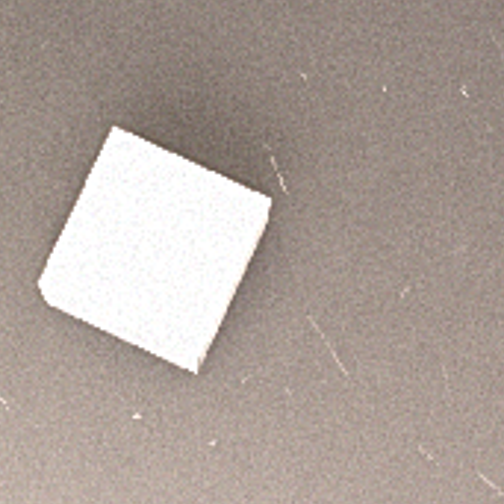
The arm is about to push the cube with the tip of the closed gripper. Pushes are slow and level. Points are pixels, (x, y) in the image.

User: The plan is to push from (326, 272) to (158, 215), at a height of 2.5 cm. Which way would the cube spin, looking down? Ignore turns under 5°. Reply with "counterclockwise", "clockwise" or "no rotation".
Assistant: counterclockwise
